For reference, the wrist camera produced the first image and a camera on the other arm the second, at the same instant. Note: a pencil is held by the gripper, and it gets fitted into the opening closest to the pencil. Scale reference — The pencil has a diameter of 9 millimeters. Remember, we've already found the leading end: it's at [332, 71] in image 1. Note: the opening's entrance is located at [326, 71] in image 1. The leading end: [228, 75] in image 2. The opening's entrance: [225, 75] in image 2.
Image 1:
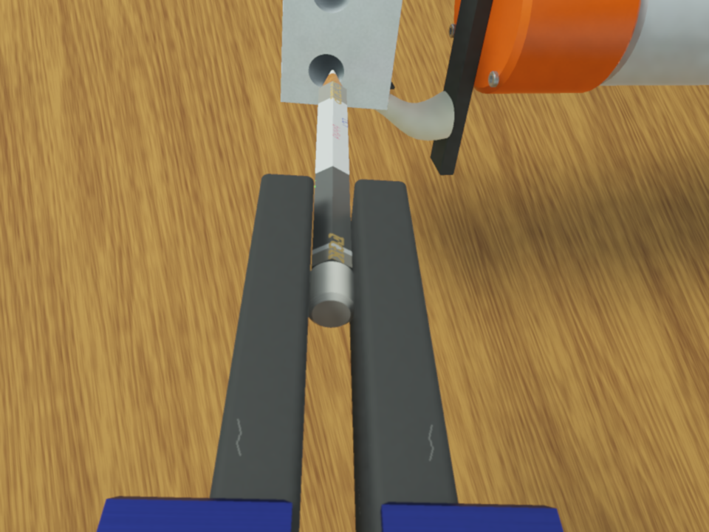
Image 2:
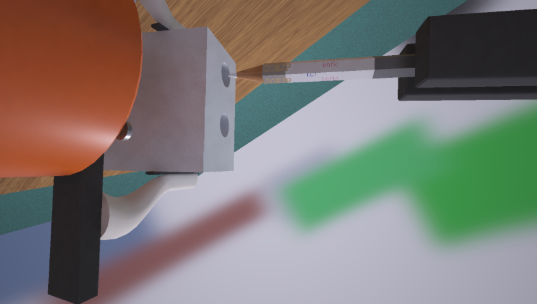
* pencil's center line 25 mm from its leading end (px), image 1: [332, 109]
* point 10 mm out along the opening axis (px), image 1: [325, 85]
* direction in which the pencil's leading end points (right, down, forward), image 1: [-0.02, -0.65, 0.76]
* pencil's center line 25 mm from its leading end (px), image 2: [283, 72]
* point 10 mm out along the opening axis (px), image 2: [246, 74]
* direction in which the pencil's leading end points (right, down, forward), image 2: [-0.98, -0.01, 0.19]
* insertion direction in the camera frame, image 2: [-0.98, -0.01, 0.19]
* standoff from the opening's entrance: 2.0 mm
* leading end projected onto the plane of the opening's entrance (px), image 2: [224, 75]
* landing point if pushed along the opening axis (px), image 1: [332, 68]
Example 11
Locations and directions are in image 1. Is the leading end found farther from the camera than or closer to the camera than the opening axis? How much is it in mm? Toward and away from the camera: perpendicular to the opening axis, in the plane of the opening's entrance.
0.9 mm closer
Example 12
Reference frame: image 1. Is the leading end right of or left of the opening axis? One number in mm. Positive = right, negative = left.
1.9
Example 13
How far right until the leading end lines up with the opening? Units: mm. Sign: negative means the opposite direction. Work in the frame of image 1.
-1.9
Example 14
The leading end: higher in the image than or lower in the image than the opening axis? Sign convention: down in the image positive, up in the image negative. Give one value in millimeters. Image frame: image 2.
0.2
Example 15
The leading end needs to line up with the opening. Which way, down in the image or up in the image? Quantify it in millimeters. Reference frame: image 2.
0.2 mm up
